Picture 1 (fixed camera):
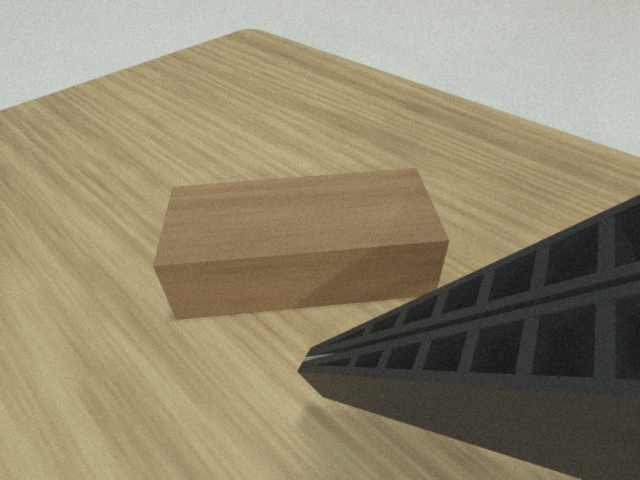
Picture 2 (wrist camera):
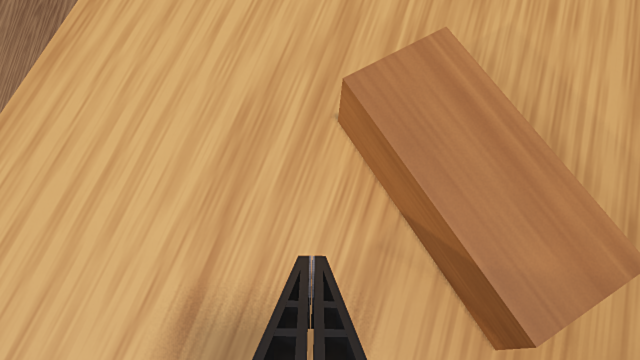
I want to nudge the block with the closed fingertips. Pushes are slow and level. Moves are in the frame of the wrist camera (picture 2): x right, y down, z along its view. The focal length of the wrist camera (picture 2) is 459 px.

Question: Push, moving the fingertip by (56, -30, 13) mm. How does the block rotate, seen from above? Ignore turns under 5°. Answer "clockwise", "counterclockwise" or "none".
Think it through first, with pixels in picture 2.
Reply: The push goes from (311, 270) to (475, 174).
In picture 2, it goes mostly right.
The center of mass is at (469, 182). Projected to the push's height, it's at (480, 170).
The push's line passes through the center of mass.
Pushing right, through the center of mass, slides it with almost no turn.
Answer: none

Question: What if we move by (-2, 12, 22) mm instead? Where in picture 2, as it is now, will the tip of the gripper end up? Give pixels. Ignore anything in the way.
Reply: (306, 291)

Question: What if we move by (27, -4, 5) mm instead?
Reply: (395, 256)

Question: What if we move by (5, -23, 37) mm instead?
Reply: (324, 192)

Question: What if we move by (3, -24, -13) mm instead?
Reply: (320, 194)
